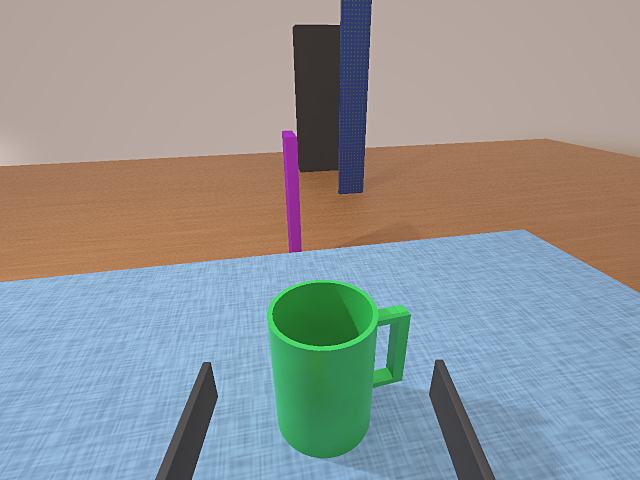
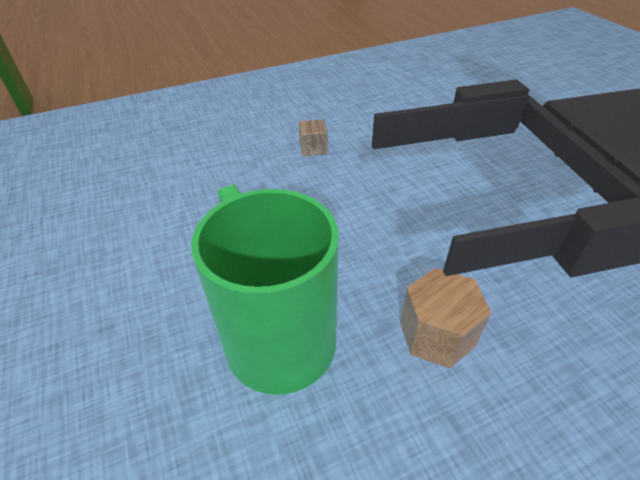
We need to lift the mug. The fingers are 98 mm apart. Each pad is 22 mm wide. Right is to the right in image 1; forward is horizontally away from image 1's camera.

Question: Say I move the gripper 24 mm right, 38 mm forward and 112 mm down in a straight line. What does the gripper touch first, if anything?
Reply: The hexagonal block
